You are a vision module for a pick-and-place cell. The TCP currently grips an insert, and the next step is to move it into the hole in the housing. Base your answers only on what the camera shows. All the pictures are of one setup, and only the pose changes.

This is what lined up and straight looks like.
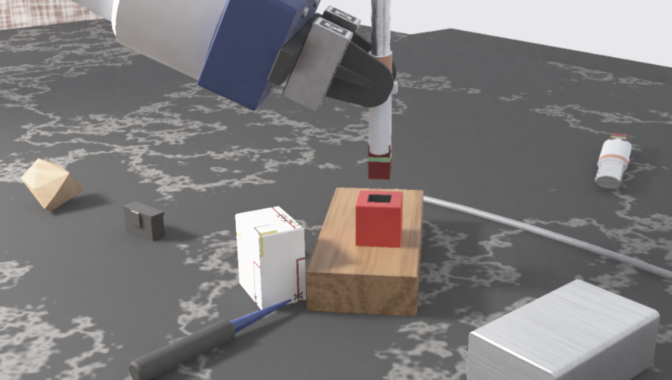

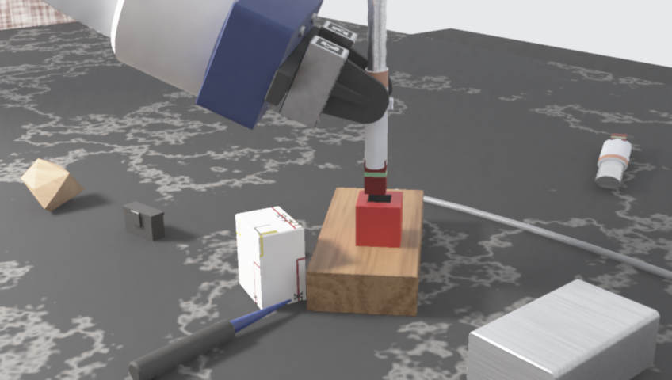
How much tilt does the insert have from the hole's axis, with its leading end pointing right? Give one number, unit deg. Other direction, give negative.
0
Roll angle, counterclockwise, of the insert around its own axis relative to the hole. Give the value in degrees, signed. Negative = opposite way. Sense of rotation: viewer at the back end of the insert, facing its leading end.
0
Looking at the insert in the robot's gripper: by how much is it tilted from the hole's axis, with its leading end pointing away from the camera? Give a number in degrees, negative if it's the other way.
-3
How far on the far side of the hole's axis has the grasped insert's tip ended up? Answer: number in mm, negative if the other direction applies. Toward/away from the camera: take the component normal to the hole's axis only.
0.2
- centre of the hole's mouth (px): (379, 198)

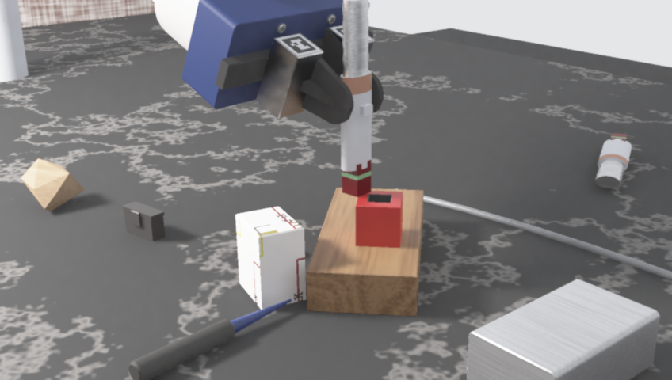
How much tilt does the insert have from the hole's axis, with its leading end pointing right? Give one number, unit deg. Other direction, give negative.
0
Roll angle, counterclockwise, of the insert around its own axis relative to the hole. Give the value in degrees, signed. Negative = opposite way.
-35
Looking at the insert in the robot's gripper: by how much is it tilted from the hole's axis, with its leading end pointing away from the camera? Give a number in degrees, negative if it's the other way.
0
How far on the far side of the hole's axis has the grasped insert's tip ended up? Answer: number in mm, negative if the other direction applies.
7.6
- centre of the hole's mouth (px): (379, 198)

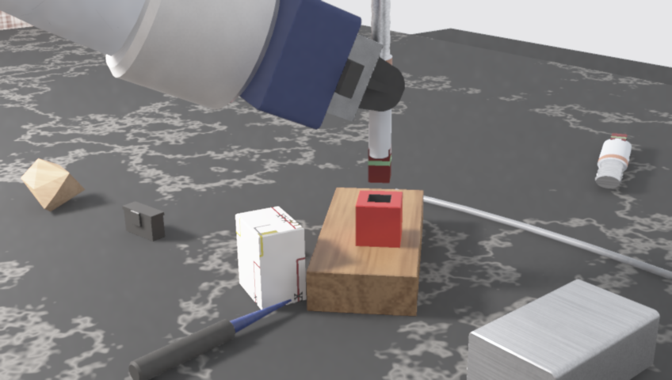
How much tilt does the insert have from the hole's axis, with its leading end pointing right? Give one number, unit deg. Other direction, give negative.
0
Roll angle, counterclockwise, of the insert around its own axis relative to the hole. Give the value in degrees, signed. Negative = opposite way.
0
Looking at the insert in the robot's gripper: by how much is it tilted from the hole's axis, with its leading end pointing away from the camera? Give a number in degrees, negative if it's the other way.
0
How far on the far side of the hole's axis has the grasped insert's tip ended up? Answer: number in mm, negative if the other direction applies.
-0.1
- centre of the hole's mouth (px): (379, 198)

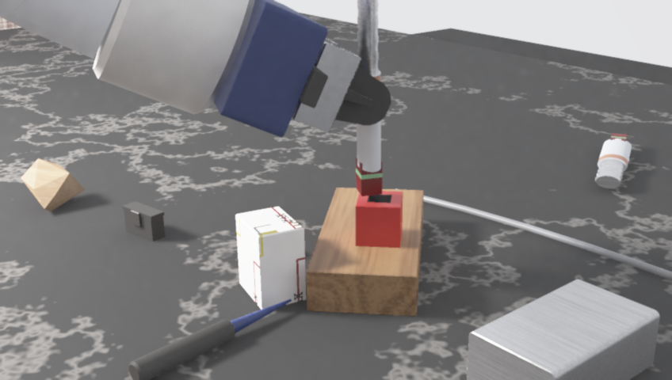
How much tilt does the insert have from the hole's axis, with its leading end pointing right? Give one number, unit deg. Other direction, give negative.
0
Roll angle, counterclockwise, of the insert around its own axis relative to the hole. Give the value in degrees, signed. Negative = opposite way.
20
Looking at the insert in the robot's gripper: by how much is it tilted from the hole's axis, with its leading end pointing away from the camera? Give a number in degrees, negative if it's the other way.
2
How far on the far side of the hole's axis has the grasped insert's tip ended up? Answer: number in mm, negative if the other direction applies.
-0.3
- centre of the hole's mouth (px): (379, 198)

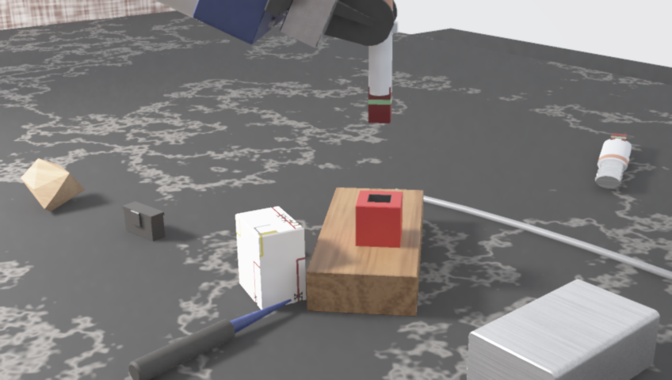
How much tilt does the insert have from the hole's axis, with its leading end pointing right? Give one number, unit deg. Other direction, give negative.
0
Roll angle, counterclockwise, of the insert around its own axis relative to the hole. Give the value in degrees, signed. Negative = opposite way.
0
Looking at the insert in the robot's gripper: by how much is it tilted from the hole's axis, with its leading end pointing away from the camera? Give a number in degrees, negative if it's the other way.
-3
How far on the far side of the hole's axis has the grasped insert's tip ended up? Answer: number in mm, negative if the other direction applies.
-1.4
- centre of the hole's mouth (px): (379, 198)
